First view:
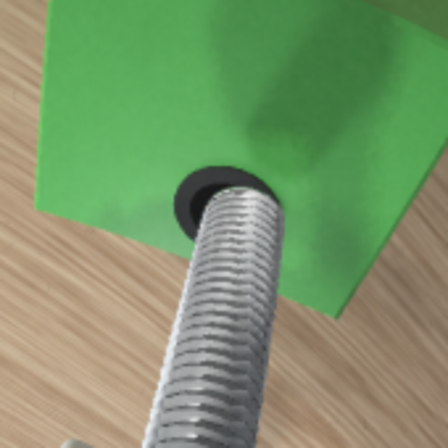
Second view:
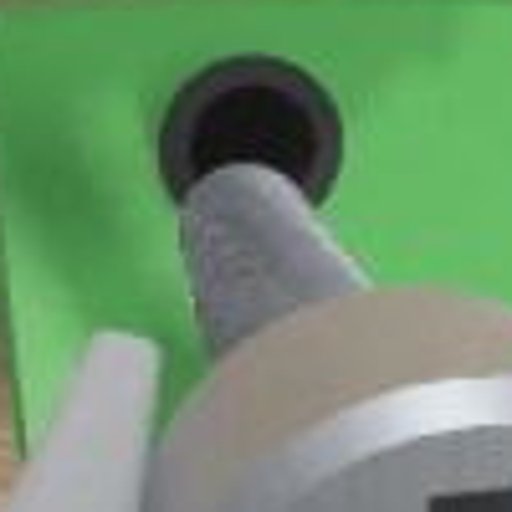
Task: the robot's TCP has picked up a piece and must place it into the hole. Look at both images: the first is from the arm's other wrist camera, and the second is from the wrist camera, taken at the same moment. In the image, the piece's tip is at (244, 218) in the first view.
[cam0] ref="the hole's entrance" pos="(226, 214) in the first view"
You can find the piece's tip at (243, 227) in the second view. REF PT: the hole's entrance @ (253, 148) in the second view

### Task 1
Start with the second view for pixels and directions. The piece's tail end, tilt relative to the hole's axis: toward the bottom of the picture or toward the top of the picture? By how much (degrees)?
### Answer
1° down

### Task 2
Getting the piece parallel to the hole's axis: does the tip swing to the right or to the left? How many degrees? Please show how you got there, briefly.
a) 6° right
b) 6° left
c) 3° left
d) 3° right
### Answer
Tip at (243, 227)
50 mm back along its center line: (295, 332)
If it were straight, that would be at (340, 322)
The difference has a component of 44.7 px to the left
At about 8.77 px/mm, that's 44.7 / 8.77 = 5.1 mm
Its tail end leans asin(5.1 / 50) = 6° that way, so its tip points to the right
Answer: b

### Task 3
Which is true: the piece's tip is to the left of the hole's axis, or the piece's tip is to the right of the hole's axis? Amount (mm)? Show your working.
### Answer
Tip at (243, 227), hole at (253, 148)
Gap along the axis ≈ 11.8 mm
Pushed straight in, it lands at (226, 211)
Its miss has a component of 26.9 px to the left
Scale that way ≈ 6.23 px/mm
Offset = 26.9 / 6.23 = 4.3 mm
Answer: 4.3 mm left

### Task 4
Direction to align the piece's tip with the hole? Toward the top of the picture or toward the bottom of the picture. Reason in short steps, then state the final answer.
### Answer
Tip at (243, 227), hole at (253, 148)
Gap along the axis ≈ 11.8 mm
Pushed straight in, it lands at (226, 211)
Its miss has a component of 62.3 px toward the bottom of the picture
Scale that way ≈ 6.21 px/mm
Offset = 62.3 / 6.21 = 10.0 mm
Answer: up
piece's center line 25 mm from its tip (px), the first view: (232, 284)
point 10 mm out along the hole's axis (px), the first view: (217, 235)
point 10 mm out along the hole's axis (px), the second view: (268, 157)
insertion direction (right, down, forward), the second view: [-0.23, -0.39, 0.89]
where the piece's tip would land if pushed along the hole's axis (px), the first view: (254, 193)

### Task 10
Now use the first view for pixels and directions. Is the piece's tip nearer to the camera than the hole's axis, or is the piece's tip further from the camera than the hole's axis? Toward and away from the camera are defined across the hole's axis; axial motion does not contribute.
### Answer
nearer

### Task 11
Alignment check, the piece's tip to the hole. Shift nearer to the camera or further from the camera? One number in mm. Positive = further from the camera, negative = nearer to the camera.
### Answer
9.9

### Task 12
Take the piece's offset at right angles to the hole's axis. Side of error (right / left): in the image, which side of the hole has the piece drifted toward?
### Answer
Right

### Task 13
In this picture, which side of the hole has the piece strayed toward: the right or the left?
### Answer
It has strayed toward the right.
